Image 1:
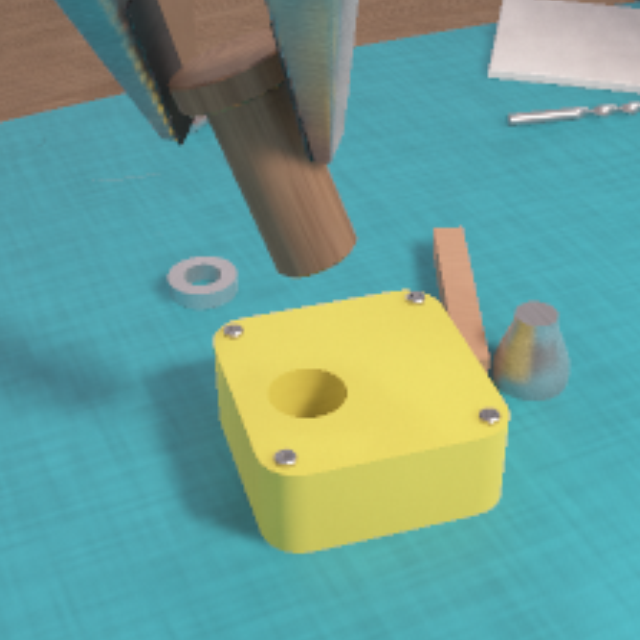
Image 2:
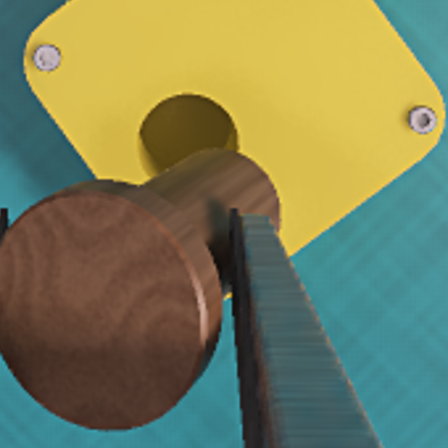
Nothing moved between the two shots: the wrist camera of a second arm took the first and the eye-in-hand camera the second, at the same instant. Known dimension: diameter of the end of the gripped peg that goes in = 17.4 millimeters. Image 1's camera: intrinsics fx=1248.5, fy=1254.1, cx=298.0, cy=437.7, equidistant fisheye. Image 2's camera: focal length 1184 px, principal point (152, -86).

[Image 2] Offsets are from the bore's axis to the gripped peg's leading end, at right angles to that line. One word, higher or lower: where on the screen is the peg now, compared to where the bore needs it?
lower
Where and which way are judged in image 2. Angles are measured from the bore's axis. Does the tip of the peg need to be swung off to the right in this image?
No.
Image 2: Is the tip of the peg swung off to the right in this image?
Yes.
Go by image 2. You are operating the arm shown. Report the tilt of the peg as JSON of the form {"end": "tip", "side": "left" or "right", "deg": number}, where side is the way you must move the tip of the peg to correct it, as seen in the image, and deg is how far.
{"end": "tip", "side": "left", "deg": 21}
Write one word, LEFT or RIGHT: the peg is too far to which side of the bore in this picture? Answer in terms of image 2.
RIGHT
